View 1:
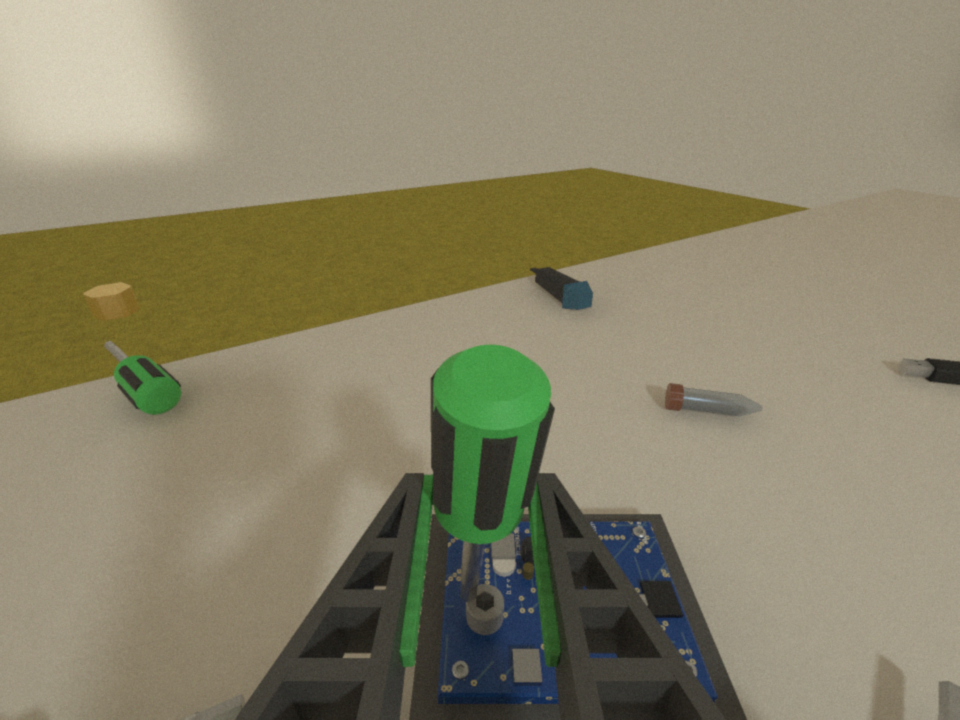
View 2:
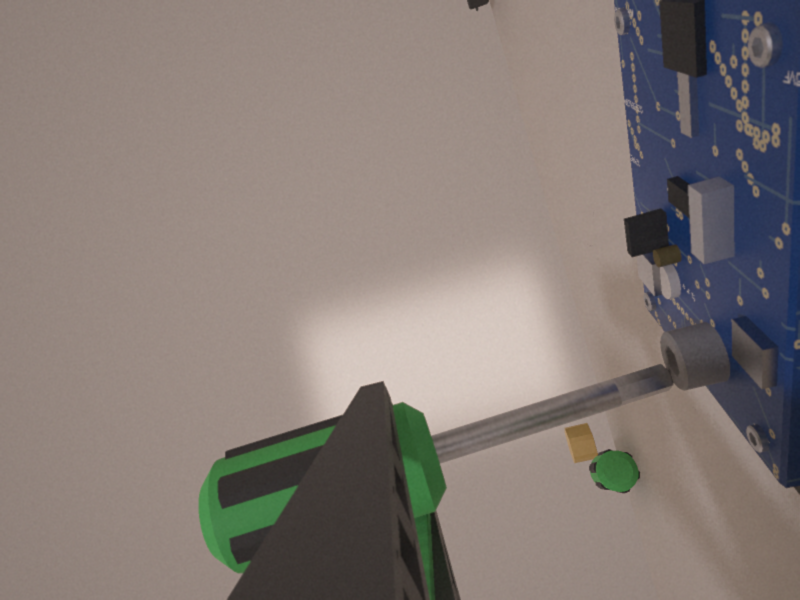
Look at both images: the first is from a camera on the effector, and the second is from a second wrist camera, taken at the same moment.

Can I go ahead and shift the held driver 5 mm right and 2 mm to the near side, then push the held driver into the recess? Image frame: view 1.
Not yet. Swing the held driver's rear end 4° left and 10° to the far side, pivoting on its tip. Then make that move, and guide it straight in.
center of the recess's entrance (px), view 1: (485, 600)
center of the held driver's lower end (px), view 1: (468, 593)
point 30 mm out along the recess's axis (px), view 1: (485, 526)
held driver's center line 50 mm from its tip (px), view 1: (480, 491)
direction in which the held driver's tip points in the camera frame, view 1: [-0.07, 0.76, 0.65]
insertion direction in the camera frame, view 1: [0.00, 0.87, 0.50]
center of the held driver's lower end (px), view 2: (666, 376)
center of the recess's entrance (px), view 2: (671, 361)
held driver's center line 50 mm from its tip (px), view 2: (402, 460)
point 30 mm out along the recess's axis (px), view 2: (502, 401)
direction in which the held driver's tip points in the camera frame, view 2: [0.96, -0.29, 0.04]
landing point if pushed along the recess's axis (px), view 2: (669, 375)
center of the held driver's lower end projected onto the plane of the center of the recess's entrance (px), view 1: (468, 595)
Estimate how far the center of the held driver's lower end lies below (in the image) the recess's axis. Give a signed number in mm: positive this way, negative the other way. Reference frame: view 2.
2
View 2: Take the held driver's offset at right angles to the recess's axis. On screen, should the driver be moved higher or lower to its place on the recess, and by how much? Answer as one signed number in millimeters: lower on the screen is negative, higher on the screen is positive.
+2 mm
